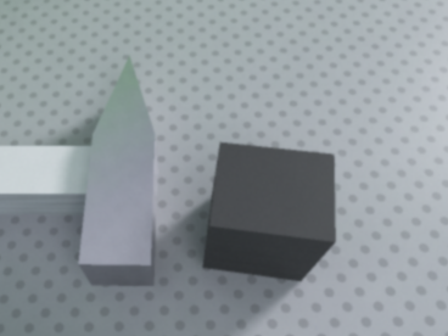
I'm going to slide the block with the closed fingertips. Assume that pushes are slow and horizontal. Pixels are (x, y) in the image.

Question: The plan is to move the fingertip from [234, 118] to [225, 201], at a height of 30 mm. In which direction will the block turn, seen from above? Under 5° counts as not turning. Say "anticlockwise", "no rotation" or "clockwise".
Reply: anticlockwise
